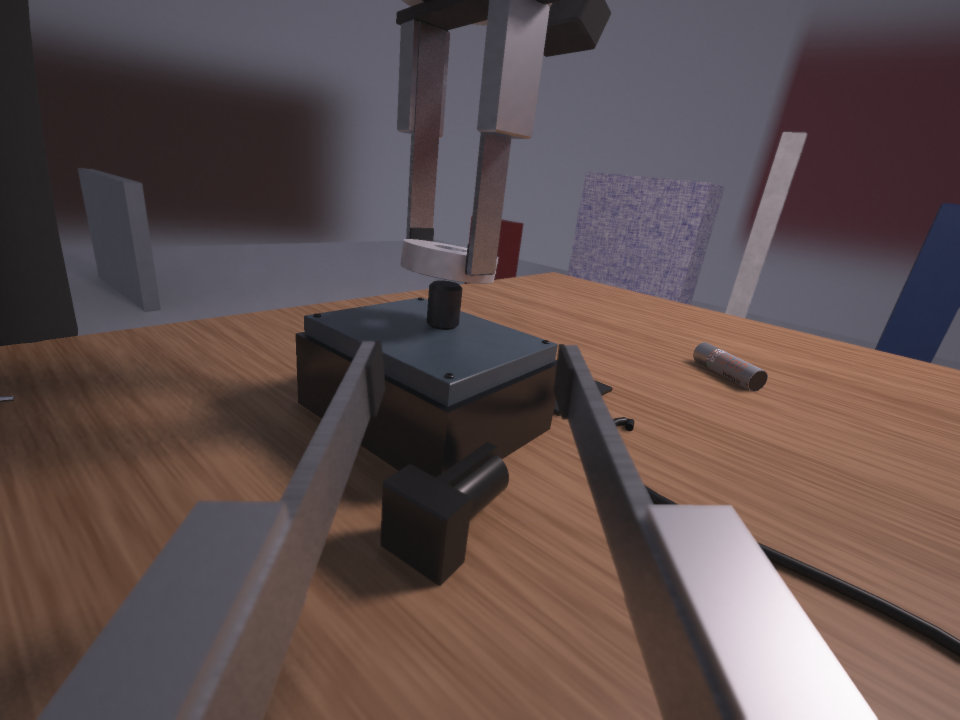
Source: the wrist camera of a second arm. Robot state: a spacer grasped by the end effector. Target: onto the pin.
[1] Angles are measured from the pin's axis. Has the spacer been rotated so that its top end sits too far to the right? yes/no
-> yes
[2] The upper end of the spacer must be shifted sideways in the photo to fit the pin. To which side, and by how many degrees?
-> Left, 4°
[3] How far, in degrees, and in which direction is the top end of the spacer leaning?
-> 4° to the right
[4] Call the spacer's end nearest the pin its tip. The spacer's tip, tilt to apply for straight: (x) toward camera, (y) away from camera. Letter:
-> y
